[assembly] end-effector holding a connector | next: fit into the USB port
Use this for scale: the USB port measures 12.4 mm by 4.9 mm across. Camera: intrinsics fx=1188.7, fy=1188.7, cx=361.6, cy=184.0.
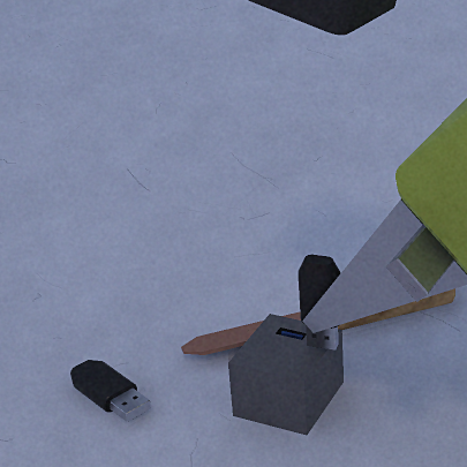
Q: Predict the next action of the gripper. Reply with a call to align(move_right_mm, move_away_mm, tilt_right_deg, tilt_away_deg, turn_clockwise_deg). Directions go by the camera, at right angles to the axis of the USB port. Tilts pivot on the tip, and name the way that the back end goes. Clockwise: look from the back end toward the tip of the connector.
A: align(-12.5, 12.9, 0, 2, 7)

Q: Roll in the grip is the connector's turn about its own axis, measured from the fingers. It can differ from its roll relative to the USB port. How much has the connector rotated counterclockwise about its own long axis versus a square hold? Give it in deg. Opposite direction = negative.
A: 11.0
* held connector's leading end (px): (322, 345)
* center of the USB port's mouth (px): (291, 333)
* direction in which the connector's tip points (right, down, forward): [0.02, 0.87, 0.50]
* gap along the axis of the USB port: 2.7 mm
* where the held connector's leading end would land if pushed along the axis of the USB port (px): (323, 350)
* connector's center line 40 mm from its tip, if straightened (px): (319, 259)
